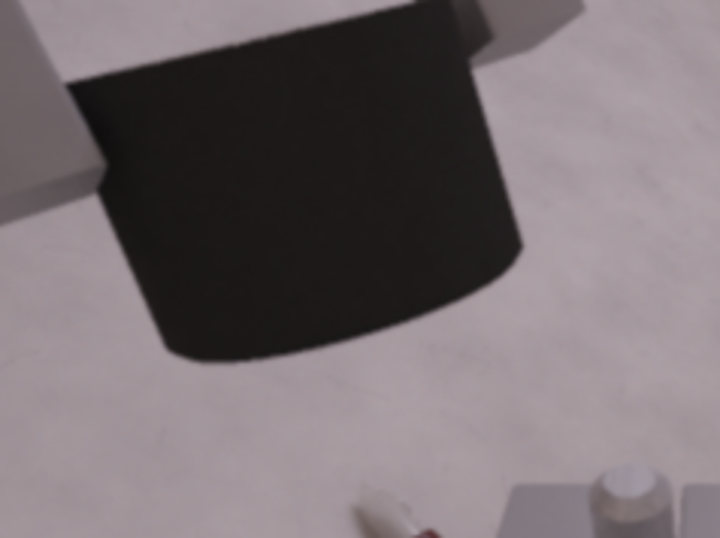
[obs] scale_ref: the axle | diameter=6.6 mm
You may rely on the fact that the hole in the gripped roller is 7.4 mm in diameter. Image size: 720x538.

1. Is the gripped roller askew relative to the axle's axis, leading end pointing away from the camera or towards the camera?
towards

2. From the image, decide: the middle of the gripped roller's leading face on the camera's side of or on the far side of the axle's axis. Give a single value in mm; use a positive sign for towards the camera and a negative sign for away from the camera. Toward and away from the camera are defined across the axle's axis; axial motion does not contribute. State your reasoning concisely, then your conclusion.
Leading end at (353, 298), axle at (629, 480)
Gap along the axis ≈ 9.7 mm
Pushed straight on, it lands at (378, 396)
Its miss has a component of 124.4 px away from the camera
Scale that way ≈ 7.73 px/mm
Offset = 124.4 / 7.73 = 16.1 mm
Answer: -16.1

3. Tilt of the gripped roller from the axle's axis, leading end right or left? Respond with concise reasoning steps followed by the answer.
Leading end at (353, 298)
10 mm back along its center line: (307, 172)
If it were straight, that would be at (322, 182)
The difference has a component of 17.4 px left
At about 14.1 px/mm, that's 17.4 / 14.1 = 1.2 mm
Its rear end leans asin(1.2 / 10) = 7° that way, so its leading end points right
Answer: right
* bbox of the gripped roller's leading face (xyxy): [169, 241, 526, 368]
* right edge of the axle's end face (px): (654, 475)
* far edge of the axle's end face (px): (624, 464)
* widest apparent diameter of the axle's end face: 52 px
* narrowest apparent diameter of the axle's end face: 34 px
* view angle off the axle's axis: 49°
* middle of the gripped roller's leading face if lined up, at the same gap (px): (620, 379)
